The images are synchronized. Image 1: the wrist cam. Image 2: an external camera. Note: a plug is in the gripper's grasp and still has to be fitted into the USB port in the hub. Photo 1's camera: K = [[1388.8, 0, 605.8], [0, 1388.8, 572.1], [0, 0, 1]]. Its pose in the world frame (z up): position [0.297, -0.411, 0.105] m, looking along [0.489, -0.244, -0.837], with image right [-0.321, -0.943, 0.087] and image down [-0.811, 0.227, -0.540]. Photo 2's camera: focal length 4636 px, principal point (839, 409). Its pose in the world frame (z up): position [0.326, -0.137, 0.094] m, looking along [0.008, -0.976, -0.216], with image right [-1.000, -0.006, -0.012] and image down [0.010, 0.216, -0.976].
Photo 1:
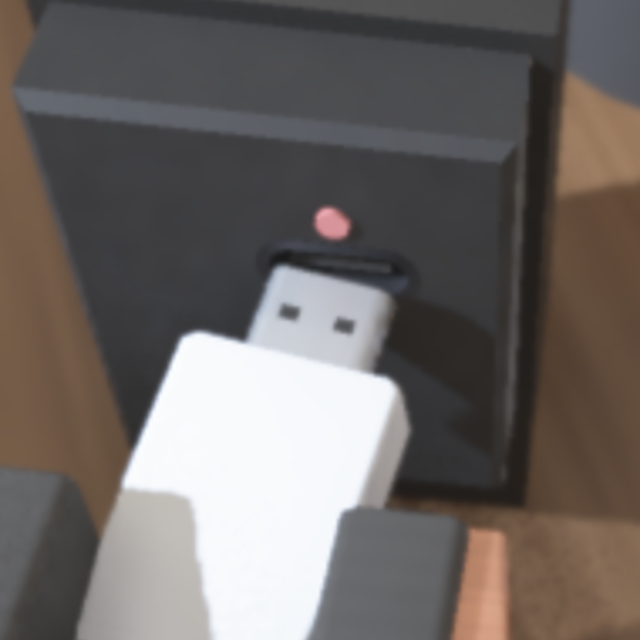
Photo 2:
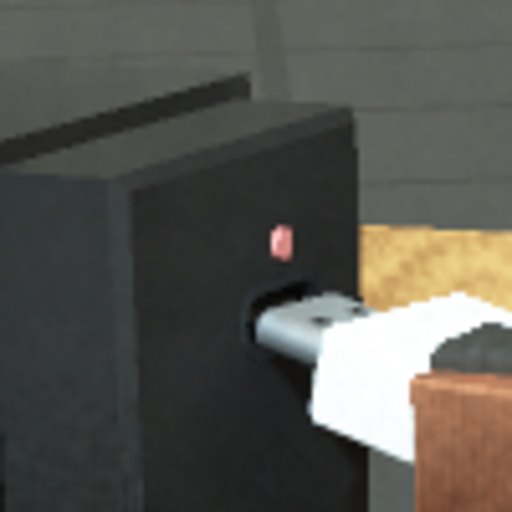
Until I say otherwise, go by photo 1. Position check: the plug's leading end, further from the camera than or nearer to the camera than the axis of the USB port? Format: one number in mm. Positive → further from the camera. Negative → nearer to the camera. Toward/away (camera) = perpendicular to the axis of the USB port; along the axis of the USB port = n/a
+0.3
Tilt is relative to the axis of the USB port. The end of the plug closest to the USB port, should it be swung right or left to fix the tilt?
It should be swung left.
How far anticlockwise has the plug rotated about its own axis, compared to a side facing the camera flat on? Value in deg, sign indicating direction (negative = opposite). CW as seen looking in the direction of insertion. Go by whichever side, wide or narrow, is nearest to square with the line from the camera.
+18
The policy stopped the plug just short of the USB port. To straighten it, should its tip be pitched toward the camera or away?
Its tip should be pitched away from the camera.
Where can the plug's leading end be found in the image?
(336, 286)
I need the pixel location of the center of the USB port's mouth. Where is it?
(338, 272)
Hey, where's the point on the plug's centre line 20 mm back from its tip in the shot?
(232, 563)
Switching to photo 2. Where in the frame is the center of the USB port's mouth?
(282, 312)
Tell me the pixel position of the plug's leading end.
(295, 318)
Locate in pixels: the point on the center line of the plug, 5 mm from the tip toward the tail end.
(357, 344)
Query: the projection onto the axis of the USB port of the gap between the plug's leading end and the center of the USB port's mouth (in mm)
0.9 mm
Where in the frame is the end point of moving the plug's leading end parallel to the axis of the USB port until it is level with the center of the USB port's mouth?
(282, 317)
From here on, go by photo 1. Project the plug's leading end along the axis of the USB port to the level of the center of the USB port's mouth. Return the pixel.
(338, 275)
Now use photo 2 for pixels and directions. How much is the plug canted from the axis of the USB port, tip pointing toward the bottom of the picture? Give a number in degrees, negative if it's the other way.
-15
